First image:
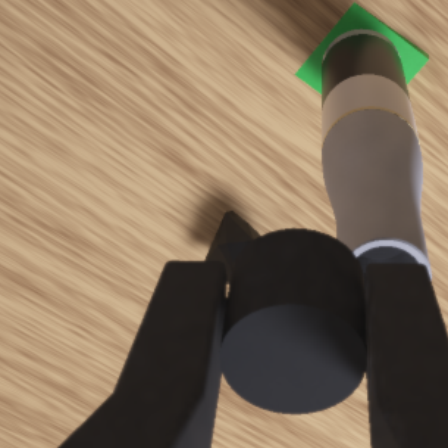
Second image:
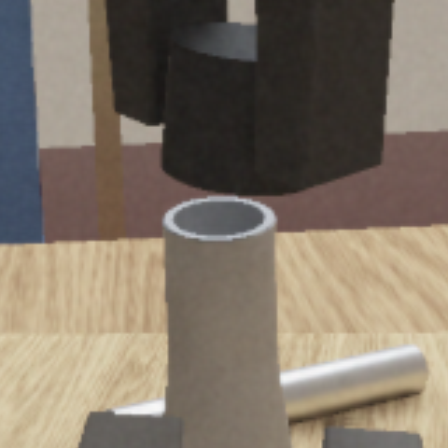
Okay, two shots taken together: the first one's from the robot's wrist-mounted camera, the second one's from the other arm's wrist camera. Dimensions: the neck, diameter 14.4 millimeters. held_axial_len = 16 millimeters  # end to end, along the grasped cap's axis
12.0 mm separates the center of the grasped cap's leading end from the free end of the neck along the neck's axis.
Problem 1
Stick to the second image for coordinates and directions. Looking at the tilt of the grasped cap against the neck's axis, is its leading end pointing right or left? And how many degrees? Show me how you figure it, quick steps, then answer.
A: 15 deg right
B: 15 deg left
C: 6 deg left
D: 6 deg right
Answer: Leading end at (239,172)
10 mm back along its center line: (247,89)
If it were straight, that would be at (237,91)
The difference has a component of 9.7 px right
At about 8.71 px/mm, that's 9.7 / 8.71 = 1.1 mm
Its rear end leans asin(1.1 / 10) = 6° that way, so its leading end points left
Answer: C

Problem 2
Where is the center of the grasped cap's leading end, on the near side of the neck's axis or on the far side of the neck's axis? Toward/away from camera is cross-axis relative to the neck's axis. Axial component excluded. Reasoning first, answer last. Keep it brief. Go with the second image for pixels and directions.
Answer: The second image: leading end at (239,172), neck at (218,217)
The first image: leading end at (297,280), neck at (384,279)
Let g be the gap along the axis, d the offset away from the second image's camera, and s the offset to the right in the second image
s ≈ 2.7 mm
In the second image it looks 5.3 mm out along the axis: 0.92 g + 0.39 d = 5.3
In the first image it looks -12.1 mm across the axis (right is positive): 0.69 d - 0.72 s = -12.1
Solving: g = 12.0 mm, d = -14.7 mm
Answer: near side

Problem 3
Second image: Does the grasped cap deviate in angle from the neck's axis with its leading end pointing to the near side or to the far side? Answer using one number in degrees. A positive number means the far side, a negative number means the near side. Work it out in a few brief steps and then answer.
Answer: Leading end at (239,172)
10 mm back along its center line: (247,89)
If it were straight, that would be at (237,91)
The difference has a component of 2.2 px to the far side
At about 2.85 px/mm, that's 2.2 / 2.85 = 0.8 mm
Its rear end leans asin(0.8 / 10) = 5° that way, so its leading end points to the near side
Answer: -5

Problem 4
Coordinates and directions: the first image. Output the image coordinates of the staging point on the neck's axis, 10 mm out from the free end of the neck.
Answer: (389,317)

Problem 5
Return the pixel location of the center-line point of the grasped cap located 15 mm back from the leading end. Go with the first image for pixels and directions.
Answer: (293,358)

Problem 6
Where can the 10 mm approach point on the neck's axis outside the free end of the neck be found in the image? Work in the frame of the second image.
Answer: (216,144)

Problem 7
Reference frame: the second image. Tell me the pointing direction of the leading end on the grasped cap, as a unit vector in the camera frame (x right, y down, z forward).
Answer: [-0.07, 0.93, 0.35]

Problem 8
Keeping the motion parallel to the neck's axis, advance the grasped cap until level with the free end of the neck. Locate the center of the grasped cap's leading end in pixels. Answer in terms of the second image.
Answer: (241,265)

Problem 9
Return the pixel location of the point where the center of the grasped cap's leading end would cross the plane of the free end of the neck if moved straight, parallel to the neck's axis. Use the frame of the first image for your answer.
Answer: (298,237)
